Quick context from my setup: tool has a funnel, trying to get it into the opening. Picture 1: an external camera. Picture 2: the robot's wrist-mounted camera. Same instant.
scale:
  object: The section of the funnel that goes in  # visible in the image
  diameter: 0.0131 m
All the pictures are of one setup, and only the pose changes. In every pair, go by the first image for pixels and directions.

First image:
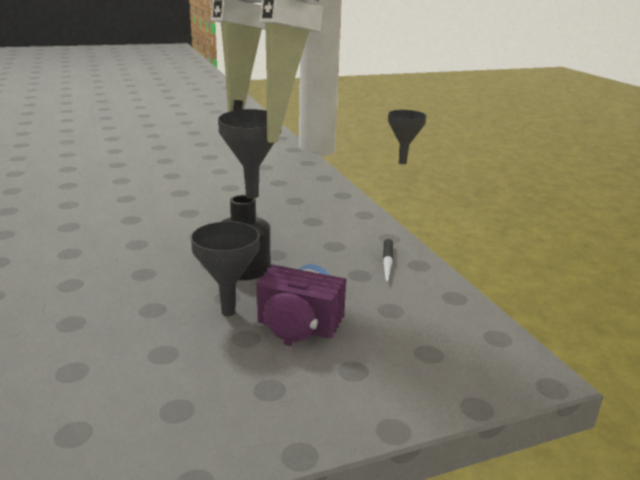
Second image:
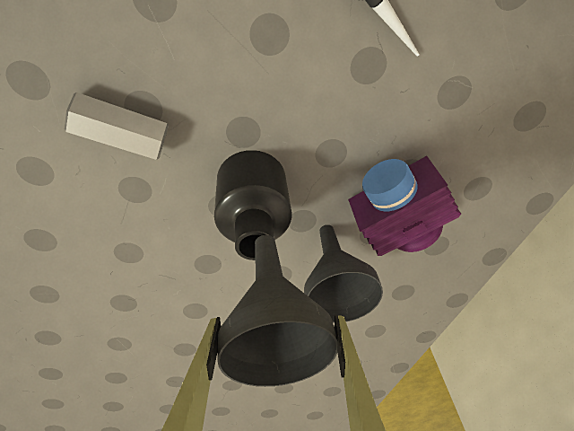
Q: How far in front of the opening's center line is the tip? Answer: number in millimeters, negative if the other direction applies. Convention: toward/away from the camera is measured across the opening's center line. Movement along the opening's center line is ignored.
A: +1.6
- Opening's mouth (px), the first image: (242, 199)
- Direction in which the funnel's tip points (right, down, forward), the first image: [-0.02, 0.87, 0.48]

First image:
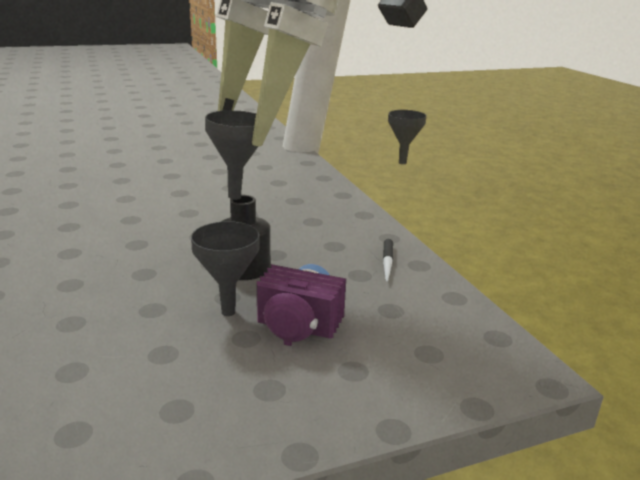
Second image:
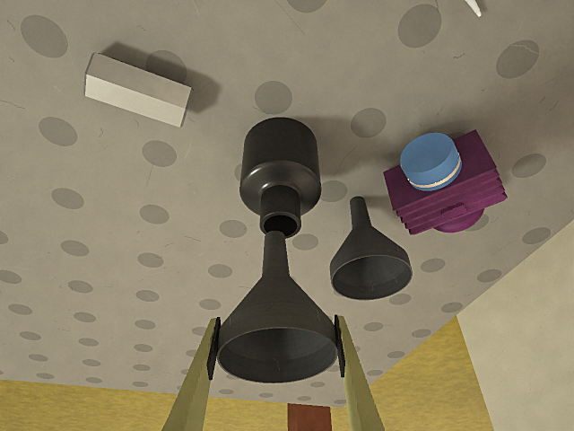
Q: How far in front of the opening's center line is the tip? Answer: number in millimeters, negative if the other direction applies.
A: +0.4
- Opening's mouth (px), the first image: (242, 199)
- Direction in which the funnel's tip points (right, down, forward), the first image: [-0.09, 0.90, 0.43]

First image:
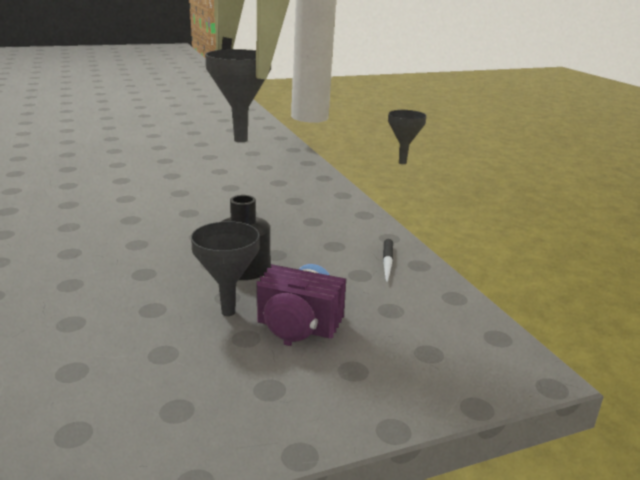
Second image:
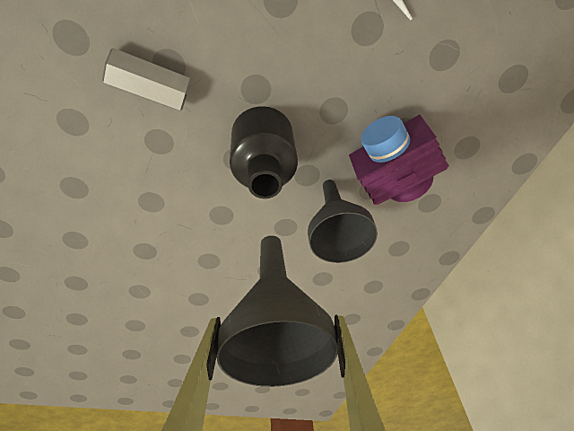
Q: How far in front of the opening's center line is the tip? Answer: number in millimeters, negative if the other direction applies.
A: +1.6
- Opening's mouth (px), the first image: (242, 199)
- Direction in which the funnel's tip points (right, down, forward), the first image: [-0.03, 0.90, 0.44]
